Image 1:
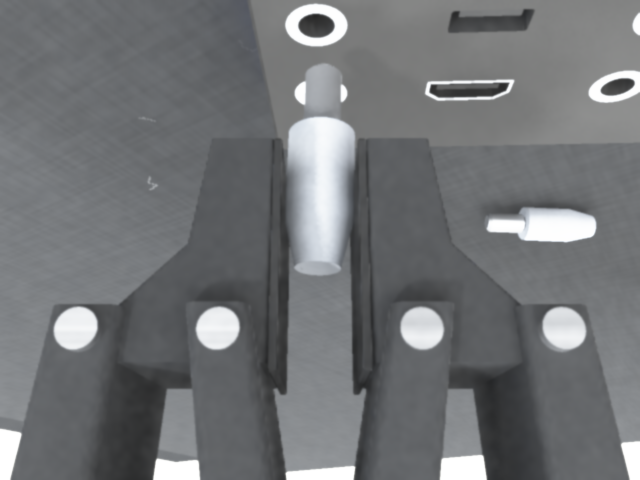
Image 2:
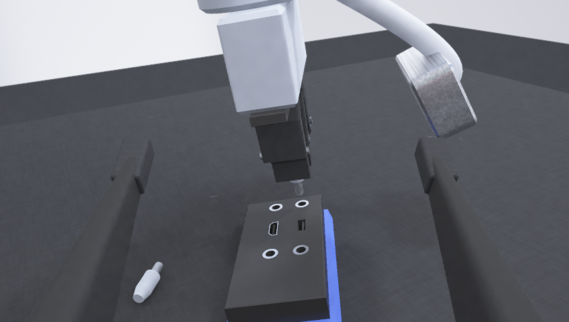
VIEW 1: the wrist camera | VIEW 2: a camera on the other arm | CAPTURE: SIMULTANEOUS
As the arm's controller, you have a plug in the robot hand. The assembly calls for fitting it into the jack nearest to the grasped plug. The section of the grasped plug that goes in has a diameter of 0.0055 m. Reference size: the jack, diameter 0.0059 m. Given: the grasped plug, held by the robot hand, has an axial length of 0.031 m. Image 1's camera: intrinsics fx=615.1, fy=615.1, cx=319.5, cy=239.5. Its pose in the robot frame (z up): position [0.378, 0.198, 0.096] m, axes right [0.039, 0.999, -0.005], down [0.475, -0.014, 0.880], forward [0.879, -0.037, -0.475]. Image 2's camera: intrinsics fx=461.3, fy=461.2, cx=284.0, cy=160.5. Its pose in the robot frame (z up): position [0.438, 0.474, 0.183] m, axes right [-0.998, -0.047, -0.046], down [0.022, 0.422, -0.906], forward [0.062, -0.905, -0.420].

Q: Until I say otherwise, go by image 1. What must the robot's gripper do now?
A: Shift the plug 1 mm left. Then push it straight in.

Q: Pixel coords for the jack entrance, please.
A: (316, 25)

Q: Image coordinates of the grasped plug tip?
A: (323, 71)

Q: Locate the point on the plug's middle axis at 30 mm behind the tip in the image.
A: (318, 259)

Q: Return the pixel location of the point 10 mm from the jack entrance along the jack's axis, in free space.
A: (316, 80)

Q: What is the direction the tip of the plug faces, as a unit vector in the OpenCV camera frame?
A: [0.03, -0.94, 0.35]

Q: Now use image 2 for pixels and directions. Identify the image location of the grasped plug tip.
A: (299, 194)

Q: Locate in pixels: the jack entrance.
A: (302, 203)

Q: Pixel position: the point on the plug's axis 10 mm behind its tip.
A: (297, 181)

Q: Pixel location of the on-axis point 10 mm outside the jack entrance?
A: (299, 191)

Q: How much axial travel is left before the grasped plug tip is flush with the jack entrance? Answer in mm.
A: 8 mm

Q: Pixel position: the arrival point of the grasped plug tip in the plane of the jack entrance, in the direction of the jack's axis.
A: (301, 204)

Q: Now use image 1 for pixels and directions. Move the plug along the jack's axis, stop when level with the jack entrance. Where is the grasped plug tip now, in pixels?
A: (323, 25)
